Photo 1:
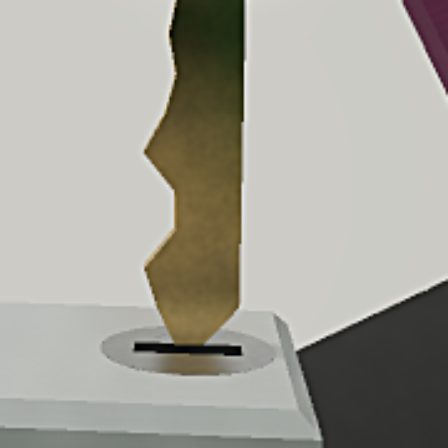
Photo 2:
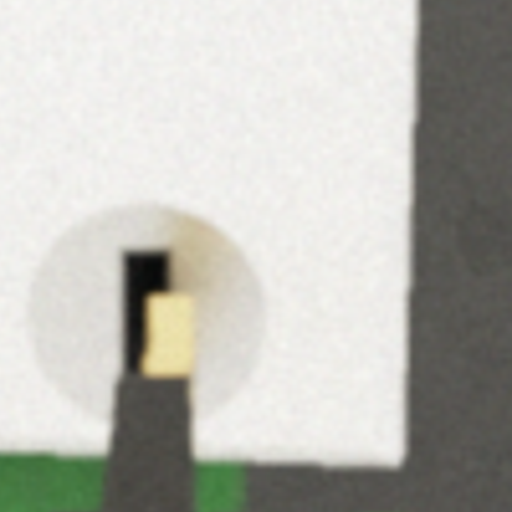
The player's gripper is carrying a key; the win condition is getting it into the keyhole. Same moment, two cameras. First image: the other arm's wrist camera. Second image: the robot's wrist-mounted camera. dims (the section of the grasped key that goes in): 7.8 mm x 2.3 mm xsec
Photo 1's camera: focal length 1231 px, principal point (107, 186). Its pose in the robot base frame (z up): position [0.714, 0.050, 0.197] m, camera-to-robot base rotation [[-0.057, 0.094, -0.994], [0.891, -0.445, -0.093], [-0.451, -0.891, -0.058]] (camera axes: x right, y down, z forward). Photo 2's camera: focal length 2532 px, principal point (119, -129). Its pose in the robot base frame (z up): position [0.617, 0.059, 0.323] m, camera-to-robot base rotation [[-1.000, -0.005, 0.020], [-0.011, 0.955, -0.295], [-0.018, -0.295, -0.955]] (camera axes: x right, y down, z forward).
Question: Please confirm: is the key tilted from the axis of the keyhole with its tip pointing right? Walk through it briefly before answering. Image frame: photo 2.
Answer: Tip at (175, 321)
20 mm back along its center line: (168, 464)
If it were straight, that would be at (153, 469)
The difference has a component of 13.7 px right
At about 20.38 px/mm, that's 13.7 / 20.38 = 0.7 mm
Its rear end leans asin(0.7 / 20) = 2° that way, so its tip points left
So: no
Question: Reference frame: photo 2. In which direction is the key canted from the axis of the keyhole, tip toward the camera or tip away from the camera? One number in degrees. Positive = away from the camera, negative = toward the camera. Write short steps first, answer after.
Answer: Tip at (175, 321)
20 mm back along its center line: (168, 464)
If it were straight, that would be at (153, 469)
The difference has a component of 6.8 px toward the camera
At about 19.02 px/mm, that's 6.8 / 19.02 = 0.4 mm
Its rear end leans asin(0.4 / 20) = 1° that way, so its tip points away from the camera
So: 1
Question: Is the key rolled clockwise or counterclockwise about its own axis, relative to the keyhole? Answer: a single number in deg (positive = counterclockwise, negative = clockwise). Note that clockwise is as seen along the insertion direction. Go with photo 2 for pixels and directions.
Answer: 3
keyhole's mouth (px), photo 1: (187, 349)
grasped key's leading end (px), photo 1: (188, 341)
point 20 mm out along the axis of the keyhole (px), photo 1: (195, 95)
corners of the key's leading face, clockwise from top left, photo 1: (173, 337), (202, 338), (204, 344), (174, 344)
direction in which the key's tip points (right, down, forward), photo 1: [-0.01, 0.99, 0.11]
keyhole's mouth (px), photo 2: (146, 318)
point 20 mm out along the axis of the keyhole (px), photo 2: (120, 465)
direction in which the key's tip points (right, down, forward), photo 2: [0.04, -0.18, 0.98]
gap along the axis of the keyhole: 0.2 mm
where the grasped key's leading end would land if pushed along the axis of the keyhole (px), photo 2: (175, 320)
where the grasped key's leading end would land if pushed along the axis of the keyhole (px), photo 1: (188, 343)
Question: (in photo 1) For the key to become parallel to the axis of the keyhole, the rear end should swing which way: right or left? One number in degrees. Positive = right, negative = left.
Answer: 1
